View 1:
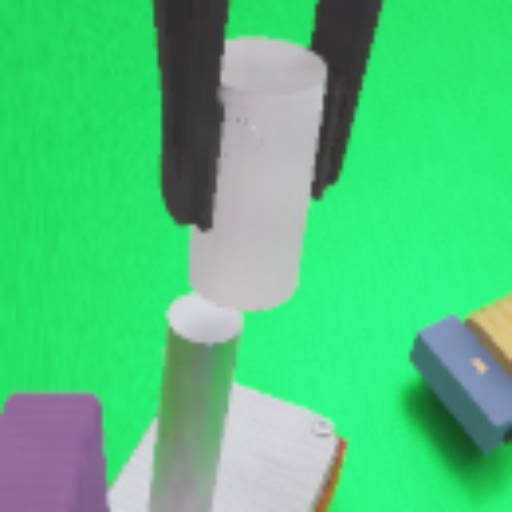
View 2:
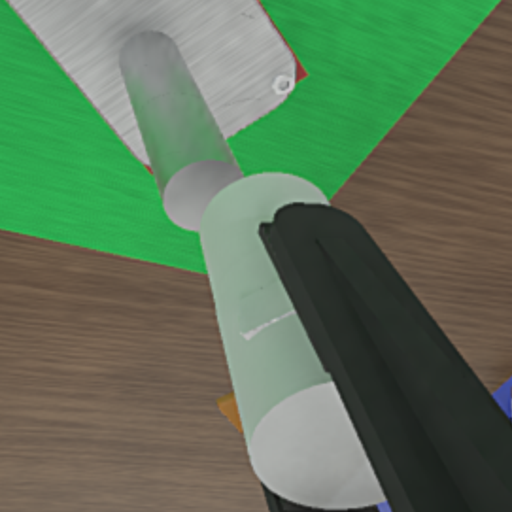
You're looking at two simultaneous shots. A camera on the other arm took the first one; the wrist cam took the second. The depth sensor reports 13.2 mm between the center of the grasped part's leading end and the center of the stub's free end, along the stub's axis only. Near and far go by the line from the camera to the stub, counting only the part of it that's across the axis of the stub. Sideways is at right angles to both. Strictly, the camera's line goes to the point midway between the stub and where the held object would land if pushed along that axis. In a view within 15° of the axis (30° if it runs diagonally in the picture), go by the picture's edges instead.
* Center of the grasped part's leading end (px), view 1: [242, 278]
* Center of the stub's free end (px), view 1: [205, 317]
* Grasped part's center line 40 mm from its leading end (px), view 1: [263, 70]
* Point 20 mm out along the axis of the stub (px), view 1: [216, 233]
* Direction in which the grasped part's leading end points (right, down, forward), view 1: [-0.09, 0.78, 0.62]
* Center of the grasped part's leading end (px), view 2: [265, 226]
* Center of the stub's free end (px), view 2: [205, 196]
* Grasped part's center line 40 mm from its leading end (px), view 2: [343, 440]
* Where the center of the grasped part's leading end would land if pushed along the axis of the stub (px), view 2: [242, 181]
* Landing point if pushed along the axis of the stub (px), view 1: [233, 332]
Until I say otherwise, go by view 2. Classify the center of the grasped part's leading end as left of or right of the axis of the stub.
Right
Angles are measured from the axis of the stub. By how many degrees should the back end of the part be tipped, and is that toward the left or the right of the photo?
4°, toward the right.
